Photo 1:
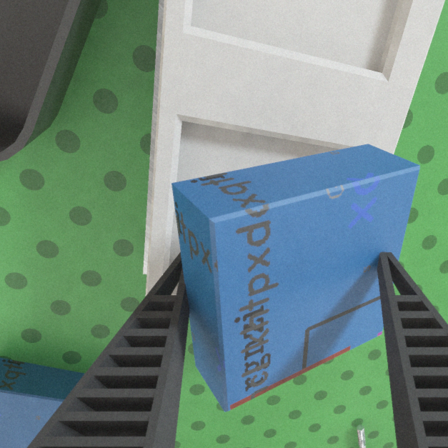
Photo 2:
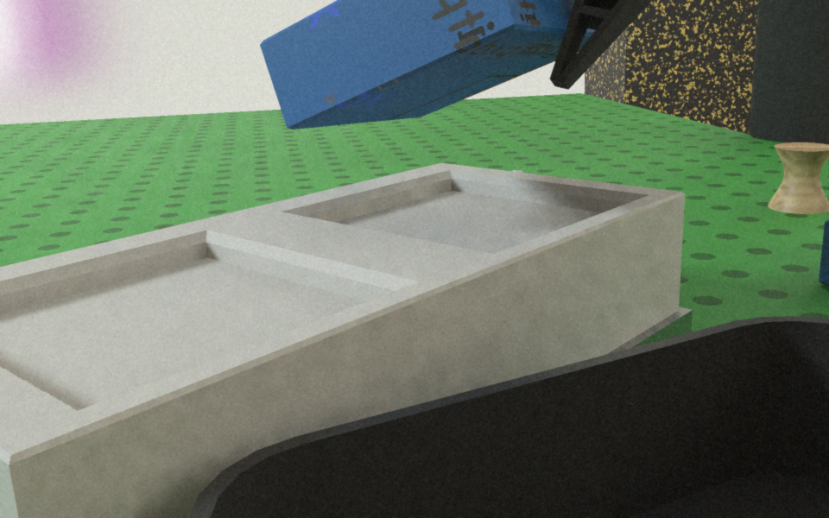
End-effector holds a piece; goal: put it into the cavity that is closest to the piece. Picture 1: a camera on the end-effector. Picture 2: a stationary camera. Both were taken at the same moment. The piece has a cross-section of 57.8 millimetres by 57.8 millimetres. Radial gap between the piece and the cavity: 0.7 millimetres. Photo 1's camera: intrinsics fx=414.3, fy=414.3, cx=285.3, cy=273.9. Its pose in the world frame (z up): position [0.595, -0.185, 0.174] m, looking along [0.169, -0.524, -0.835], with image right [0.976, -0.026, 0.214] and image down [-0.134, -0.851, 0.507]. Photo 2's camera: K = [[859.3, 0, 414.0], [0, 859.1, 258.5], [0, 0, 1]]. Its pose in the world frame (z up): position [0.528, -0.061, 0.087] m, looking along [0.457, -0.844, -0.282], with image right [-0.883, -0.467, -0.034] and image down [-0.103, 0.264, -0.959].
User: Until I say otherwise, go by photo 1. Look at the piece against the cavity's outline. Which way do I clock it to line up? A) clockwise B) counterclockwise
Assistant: A
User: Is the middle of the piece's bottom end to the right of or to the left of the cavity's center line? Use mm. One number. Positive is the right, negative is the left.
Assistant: 1.3
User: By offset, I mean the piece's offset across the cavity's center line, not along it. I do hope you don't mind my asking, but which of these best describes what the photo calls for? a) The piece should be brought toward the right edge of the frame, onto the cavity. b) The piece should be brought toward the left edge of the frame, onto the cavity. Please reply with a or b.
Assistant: b
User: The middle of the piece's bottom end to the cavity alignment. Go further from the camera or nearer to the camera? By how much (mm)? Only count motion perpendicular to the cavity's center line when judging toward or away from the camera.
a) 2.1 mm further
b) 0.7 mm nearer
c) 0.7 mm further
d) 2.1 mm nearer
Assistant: a
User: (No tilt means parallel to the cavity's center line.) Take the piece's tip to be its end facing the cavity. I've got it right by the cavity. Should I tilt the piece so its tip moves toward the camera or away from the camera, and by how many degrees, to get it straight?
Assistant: Tip away from the camera, 12°
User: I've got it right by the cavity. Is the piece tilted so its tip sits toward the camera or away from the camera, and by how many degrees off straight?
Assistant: Tip toward the camera, 12°
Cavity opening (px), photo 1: [260, 224]
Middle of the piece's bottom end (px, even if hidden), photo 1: [278, 256]
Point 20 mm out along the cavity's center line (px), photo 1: [270, 249]
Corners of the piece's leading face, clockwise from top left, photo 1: [173, 184], [363, 146], [341, 300], [196, 361]
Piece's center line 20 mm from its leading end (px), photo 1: [319, 292]
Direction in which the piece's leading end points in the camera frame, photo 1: [-0.55, -0.50, 0.67]
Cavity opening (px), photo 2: [467, 203]
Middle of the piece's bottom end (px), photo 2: [458, 81]
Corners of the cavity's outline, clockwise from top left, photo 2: [293, 211], [450, 171], [638, 195], [491, 249]
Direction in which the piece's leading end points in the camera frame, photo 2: [0.31, 0.95, 0.02]
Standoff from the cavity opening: 29.0 mm
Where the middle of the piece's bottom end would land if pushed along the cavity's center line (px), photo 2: [460, 205]
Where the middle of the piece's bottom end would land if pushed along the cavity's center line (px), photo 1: [261, 217]
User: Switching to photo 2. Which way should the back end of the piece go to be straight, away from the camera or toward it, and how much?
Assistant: Toward the camera, 14 degrees.
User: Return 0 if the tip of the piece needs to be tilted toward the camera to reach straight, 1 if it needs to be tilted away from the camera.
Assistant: 1
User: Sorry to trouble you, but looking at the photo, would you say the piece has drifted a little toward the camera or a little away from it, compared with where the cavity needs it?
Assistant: toward
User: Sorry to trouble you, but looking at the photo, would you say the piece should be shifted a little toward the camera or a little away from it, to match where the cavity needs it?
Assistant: away
